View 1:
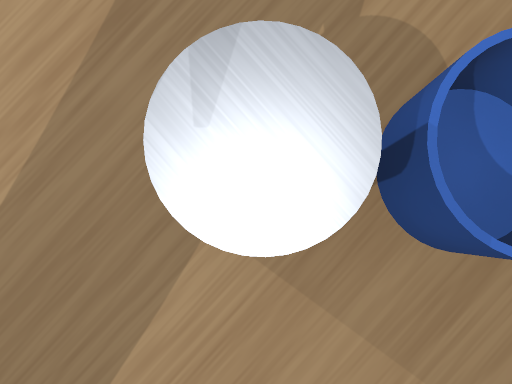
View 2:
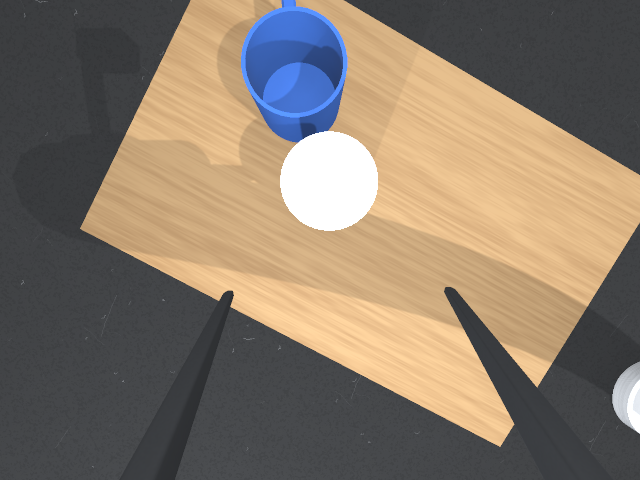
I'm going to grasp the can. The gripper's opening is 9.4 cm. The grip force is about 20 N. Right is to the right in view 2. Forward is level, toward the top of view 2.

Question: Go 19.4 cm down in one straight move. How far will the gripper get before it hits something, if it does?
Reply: All the way
